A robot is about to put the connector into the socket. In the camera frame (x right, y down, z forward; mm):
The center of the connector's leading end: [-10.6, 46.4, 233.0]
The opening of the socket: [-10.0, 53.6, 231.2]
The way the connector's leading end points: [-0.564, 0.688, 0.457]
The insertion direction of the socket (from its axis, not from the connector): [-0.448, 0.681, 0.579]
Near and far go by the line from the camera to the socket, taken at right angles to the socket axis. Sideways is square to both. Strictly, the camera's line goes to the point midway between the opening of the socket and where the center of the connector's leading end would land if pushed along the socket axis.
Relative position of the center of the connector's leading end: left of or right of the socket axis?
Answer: Left
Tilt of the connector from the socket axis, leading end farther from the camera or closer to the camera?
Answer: Closer
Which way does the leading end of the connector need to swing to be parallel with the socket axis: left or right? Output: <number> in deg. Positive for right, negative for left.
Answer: 4
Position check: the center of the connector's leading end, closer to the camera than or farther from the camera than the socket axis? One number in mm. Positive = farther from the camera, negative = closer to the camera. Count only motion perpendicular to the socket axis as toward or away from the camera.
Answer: 4
